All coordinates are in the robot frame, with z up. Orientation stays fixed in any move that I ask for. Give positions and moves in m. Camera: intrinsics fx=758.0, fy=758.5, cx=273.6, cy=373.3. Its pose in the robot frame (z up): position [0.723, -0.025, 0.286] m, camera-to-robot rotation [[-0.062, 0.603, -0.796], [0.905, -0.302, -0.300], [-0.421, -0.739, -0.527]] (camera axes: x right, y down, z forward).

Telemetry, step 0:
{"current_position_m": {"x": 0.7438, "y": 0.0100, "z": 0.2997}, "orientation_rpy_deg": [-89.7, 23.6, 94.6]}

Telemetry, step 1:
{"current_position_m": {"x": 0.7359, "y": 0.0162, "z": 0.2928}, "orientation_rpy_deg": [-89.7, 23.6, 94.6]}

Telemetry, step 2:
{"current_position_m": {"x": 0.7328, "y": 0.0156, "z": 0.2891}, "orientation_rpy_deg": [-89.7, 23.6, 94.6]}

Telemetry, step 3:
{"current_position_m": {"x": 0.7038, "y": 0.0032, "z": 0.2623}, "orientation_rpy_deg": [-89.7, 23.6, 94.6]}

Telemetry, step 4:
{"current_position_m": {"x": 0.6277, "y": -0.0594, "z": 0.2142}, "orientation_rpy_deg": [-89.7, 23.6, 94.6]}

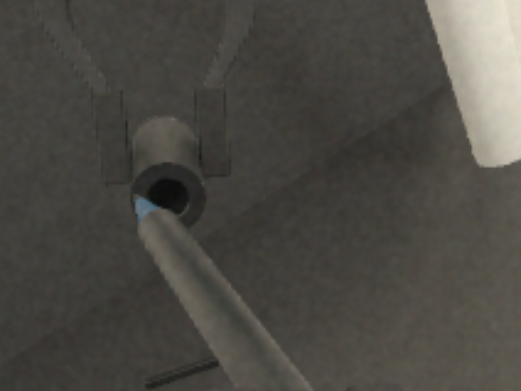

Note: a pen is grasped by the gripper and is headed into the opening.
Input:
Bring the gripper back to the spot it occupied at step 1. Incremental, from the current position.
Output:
{"x": 0.1082, "y": 0.0756, "z": 0.0786}
